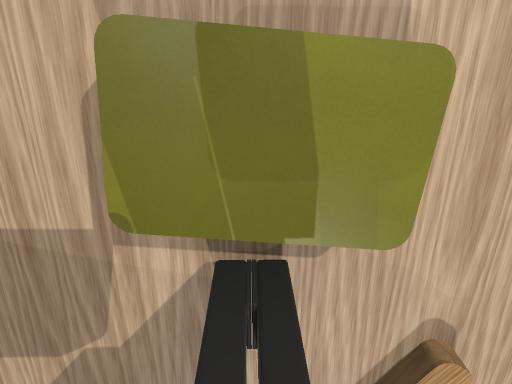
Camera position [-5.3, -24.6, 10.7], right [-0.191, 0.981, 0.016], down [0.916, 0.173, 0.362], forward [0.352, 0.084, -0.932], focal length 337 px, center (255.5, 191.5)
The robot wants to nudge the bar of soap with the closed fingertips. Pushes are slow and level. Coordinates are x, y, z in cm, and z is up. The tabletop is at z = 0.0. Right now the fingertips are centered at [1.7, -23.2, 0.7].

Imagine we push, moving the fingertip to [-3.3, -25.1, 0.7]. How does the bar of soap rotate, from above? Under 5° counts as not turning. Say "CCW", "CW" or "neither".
CW

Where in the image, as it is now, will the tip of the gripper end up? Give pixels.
[218, 131]

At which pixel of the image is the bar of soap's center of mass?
[267, 137]

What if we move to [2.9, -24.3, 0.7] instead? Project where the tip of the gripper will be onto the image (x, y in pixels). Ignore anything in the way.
[214, 302]

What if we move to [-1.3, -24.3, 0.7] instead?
[235, 196]

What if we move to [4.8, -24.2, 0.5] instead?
[211, 337]

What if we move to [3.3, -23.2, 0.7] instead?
[243, 314]

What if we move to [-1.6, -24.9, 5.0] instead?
[198, 257]
